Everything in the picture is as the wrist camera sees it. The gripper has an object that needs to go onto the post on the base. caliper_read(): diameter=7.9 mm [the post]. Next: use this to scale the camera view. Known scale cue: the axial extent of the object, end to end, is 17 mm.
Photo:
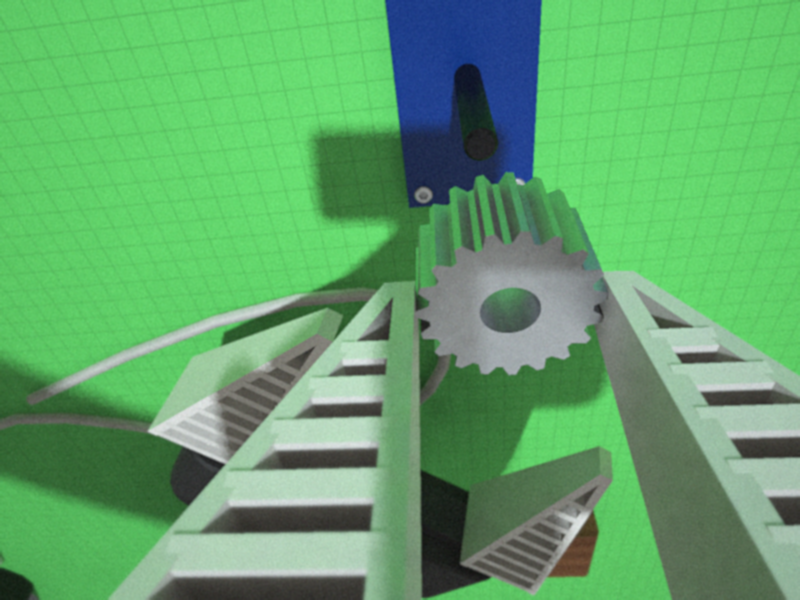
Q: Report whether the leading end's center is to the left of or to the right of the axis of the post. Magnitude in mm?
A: Left, 0.6 mm
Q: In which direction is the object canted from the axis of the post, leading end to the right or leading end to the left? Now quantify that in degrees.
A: 0°
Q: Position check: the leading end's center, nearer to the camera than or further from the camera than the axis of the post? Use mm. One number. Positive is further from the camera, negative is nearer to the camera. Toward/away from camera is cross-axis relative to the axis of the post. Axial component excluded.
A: 0.4
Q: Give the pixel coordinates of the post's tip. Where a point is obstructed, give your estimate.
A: [481, 146]
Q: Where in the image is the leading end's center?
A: [498, 247]
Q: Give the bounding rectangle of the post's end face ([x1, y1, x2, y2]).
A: [467, 133, 495, 159]
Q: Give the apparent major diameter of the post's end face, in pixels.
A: 28 px
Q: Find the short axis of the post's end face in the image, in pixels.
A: 25 px
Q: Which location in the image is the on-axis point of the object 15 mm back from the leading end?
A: [508, 304]
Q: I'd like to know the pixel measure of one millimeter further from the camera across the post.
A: 4.1
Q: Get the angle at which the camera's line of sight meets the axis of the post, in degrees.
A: 25°
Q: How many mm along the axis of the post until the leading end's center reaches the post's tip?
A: 39.0 mm
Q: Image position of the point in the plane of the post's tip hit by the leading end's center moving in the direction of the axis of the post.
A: [479, 148]
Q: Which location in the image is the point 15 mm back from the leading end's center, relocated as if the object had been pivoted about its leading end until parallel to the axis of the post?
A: [508, 304]
